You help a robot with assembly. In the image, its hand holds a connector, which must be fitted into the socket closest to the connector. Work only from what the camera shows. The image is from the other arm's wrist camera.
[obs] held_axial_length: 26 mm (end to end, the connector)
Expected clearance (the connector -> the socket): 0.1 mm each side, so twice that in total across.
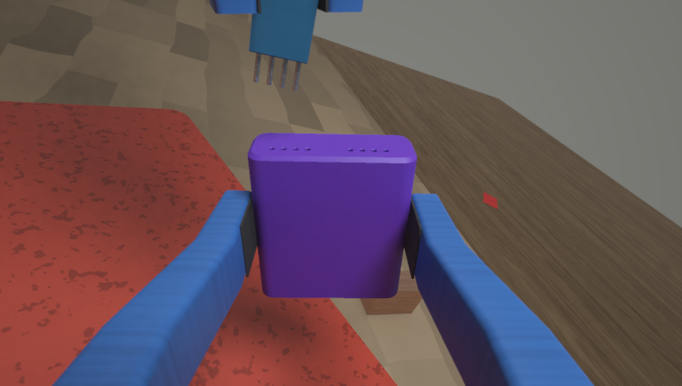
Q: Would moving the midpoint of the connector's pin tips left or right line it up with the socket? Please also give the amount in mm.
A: 3 mm right
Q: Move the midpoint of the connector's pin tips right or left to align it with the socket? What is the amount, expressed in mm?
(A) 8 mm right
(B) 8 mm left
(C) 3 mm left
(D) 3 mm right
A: D
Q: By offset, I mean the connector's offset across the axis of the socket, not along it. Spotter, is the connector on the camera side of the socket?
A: No
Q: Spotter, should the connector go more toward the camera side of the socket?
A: Yes
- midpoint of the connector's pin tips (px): [275, 85]
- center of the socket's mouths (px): [289, 148]
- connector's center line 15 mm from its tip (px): [283, 27]
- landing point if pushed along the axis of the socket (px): [279, 147]
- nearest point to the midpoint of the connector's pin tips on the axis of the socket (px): [286, 87]
